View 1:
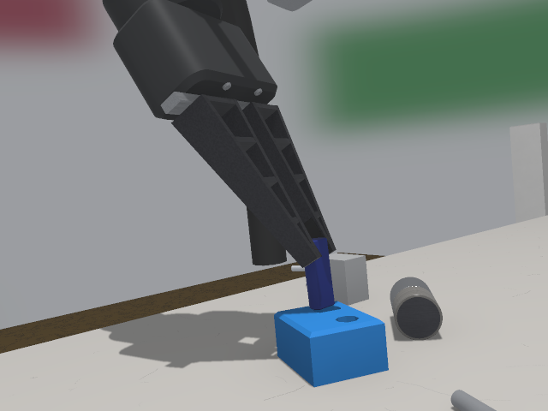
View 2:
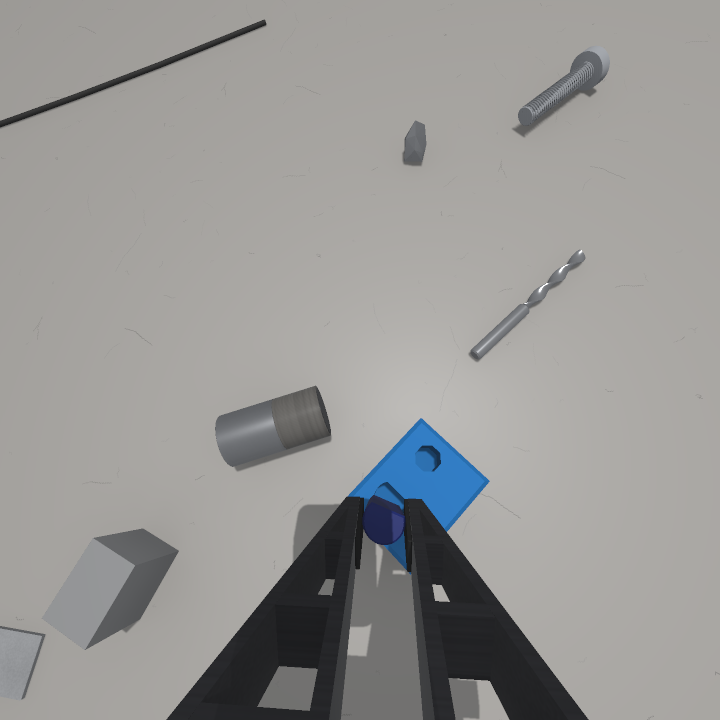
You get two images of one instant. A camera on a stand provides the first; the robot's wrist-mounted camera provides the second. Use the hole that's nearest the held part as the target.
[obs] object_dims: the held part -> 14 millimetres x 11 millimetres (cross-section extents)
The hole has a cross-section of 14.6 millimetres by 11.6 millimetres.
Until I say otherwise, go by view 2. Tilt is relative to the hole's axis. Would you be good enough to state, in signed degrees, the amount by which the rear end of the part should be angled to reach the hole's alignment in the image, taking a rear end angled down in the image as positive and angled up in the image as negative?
-2°
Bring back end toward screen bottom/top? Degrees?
Toward screen top, 2°
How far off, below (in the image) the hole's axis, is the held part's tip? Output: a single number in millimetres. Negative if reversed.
3.9
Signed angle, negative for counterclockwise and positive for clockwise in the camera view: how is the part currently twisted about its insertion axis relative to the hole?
-23°
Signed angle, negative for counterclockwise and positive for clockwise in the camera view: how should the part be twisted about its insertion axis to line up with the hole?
23°
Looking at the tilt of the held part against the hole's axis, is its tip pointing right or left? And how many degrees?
1° left
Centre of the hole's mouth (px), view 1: x=327, y=309
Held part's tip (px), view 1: x=322, y=306
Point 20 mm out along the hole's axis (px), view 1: x=323, y=272
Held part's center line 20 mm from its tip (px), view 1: x=317, y=270
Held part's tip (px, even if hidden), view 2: x=383, y=509
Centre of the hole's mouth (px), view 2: x=390, y=499
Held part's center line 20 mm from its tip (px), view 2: x=383, y=515
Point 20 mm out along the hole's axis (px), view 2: x=391, y=501
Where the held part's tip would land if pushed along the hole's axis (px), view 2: x=383, y=509
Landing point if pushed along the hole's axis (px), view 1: x=322, y=307
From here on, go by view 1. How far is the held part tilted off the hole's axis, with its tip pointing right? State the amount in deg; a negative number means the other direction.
2
